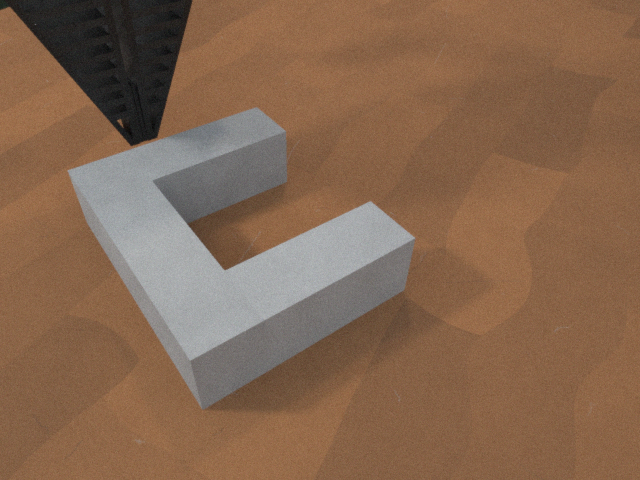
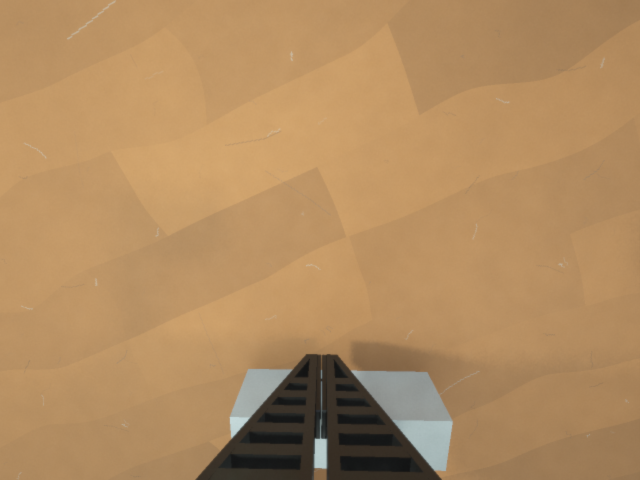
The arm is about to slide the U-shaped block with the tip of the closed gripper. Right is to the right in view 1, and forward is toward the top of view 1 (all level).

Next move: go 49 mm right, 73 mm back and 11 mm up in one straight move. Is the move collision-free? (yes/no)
no
